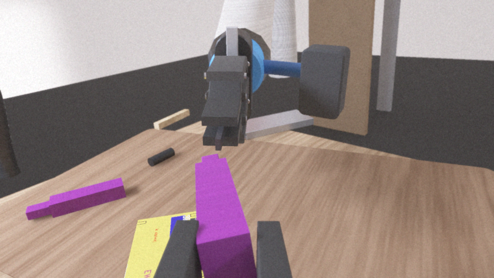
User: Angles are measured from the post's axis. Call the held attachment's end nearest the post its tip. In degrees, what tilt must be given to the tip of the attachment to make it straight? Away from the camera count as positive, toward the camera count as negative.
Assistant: -16°
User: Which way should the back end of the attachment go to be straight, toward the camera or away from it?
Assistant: Away from the camera, by 16°.
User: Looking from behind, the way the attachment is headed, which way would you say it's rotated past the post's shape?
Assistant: Counterclockwise.
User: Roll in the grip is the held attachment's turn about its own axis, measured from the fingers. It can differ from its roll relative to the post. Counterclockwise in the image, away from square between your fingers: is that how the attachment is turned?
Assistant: Yes
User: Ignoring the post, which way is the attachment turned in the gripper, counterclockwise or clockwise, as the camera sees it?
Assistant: It's turned counterclockwise in the gripper.
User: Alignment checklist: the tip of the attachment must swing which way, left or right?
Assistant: right
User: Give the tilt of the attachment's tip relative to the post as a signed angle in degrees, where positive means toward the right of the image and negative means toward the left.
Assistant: -8°
